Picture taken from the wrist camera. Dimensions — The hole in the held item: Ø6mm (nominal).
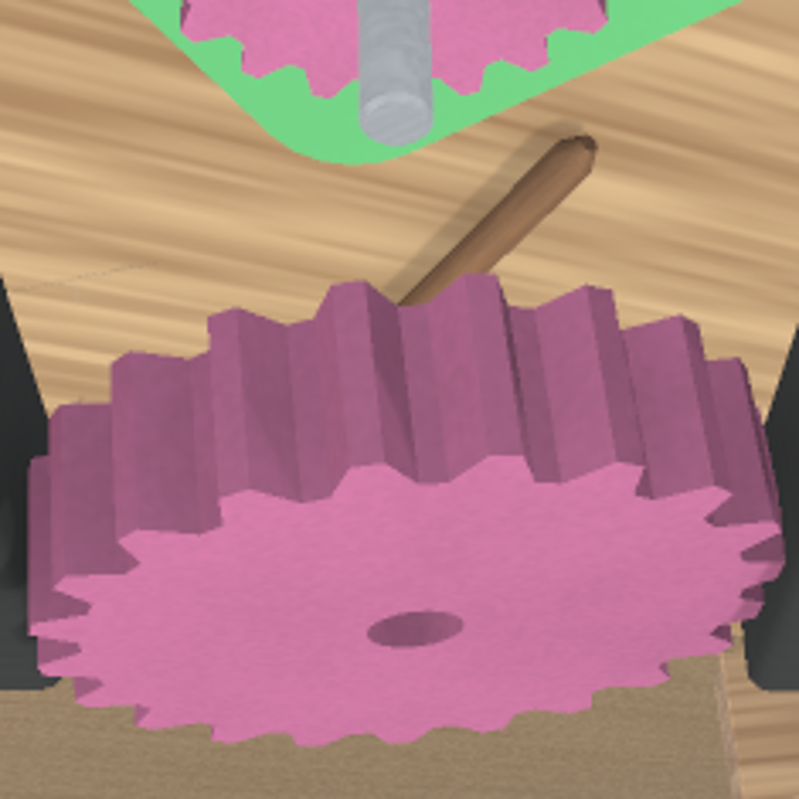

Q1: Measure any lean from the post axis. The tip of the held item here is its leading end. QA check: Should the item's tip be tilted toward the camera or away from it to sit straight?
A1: The tip should be tilted 5° away from the camera.
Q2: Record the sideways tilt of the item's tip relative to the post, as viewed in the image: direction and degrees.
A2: Left, 5°
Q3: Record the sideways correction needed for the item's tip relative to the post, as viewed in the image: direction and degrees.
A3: Right, 5°
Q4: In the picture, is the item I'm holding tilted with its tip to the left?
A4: Yes
